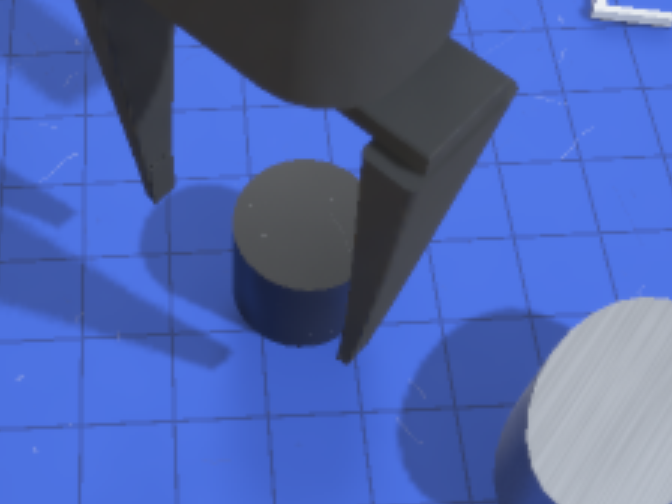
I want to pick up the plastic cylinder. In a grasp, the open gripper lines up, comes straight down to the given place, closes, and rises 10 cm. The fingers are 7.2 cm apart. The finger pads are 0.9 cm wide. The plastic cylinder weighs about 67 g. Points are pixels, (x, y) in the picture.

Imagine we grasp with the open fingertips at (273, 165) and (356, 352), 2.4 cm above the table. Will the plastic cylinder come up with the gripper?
Yes
